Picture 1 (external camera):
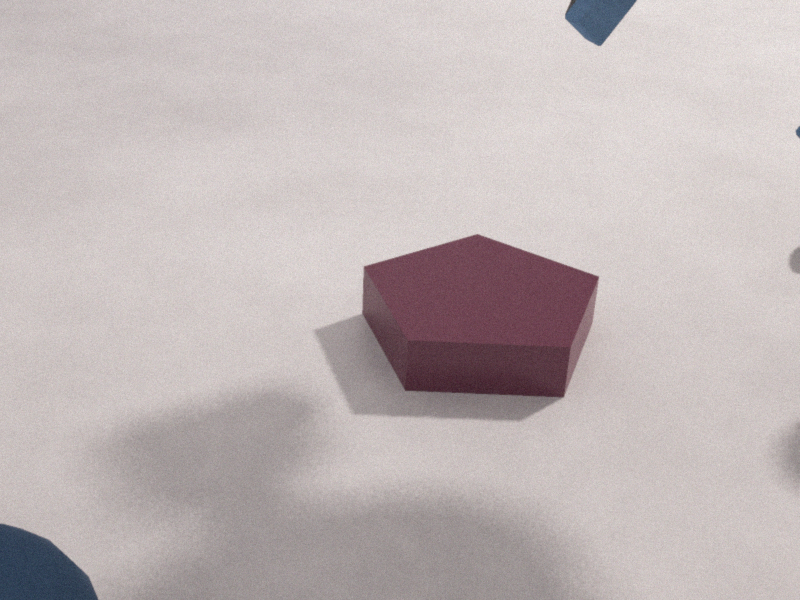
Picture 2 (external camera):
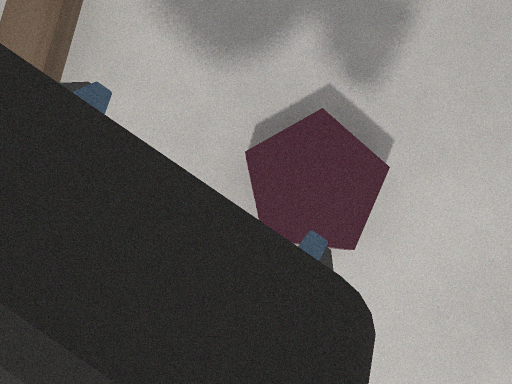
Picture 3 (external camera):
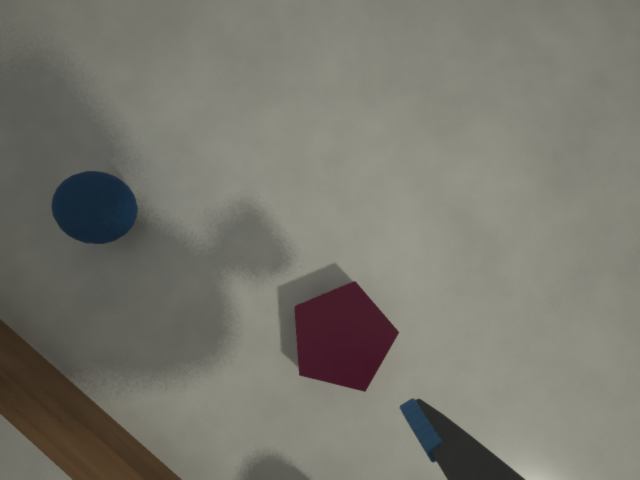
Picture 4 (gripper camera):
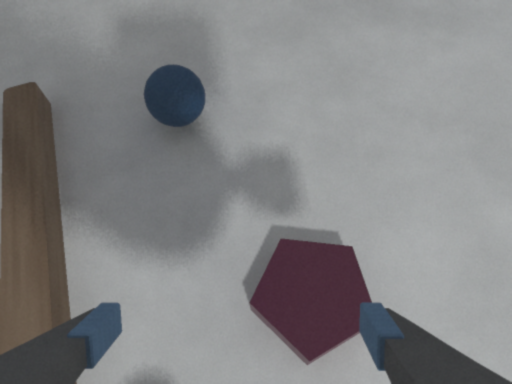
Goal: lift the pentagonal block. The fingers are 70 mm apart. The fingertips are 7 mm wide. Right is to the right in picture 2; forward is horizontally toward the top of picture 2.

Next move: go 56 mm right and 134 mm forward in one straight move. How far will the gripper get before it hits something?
All the way
